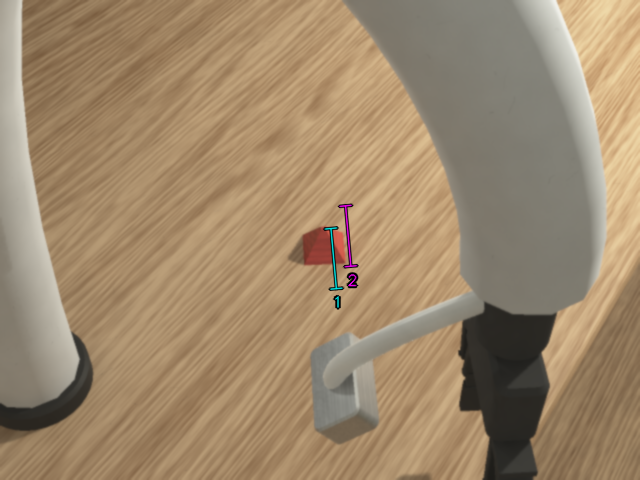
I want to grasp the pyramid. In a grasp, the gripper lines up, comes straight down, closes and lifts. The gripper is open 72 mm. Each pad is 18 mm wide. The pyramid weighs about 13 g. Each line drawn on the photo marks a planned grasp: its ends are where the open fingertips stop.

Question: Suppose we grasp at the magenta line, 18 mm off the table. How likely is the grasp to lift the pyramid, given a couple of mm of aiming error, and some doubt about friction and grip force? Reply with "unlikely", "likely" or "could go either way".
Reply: unlikely
